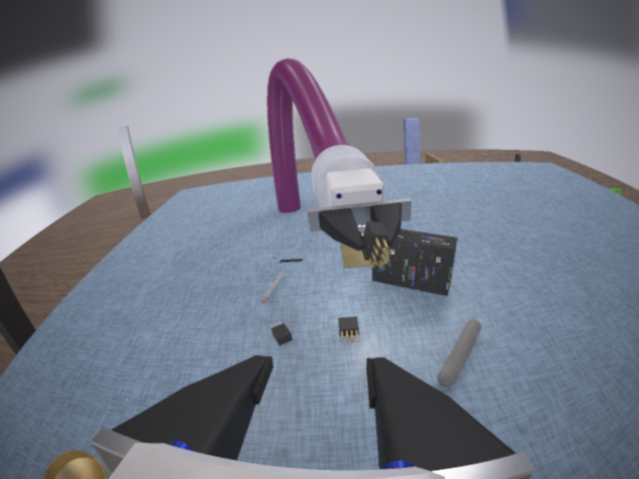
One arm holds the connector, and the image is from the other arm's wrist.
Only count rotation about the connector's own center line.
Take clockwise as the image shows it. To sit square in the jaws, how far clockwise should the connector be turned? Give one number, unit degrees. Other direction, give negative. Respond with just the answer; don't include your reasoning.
-15.1

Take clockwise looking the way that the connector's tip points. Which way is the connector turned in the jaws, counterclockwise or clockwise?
Counterclockwise

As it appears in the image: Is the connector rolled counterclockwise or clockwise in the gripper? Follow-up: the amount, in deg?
Clockwise, 15.1°
